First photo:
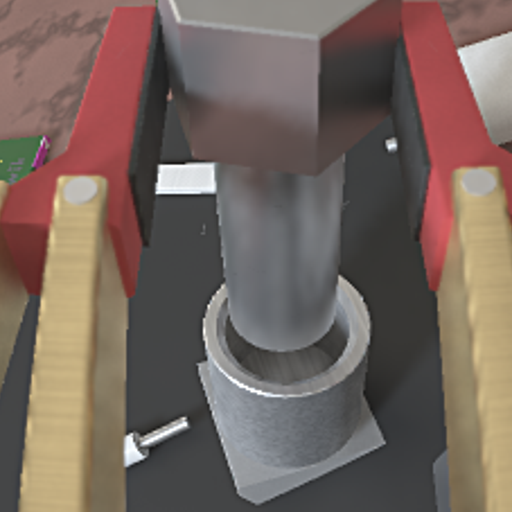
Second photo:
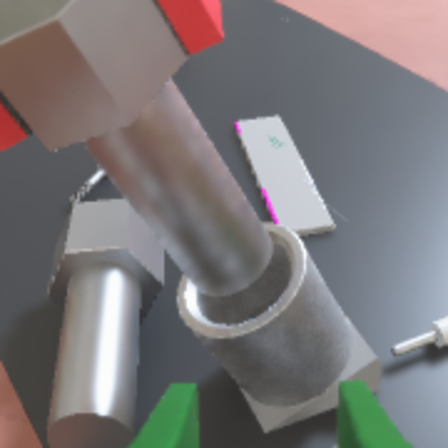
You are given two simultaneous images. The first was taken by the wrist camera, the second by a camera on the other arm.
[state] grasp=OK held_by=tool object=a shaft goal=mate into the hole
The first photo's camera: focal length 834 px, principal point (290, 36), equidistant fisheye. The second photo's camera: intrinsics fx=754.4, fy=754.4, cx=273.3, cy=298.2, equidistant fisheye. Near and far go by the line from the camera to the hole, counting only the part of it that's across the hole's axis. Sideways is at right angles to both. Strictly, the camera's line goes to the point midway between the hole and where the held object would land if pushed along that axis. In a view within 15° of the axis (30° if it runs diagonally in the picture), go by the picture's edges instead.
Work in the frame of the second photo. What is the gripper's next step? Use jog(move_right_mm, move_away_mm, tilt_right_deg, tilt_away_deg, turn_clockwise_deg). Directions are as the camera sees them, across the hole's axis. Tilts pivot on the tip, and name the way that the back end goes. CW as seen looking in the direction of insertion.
jog(-1.0, 0.3, 0, 0, 0)
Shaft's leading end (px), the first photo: (282, 306)
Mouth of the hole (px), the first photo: (287, 324)
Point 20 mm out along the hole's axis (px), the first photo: (286, 276)
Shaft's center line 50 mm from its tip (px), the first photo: (278, 159)
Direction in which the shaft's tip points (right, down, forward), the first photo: [0.01, 0.80, 0.60]
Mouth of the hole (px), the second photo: (239, 276)
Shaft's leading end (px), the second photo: (230, 259)
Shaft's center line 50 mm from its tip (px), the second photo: (142, 133)
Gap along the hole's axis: 8 mm
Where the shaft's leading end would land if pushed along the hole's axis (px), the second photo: (242, 275)
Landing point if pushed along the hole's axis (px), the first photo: (282, 324)
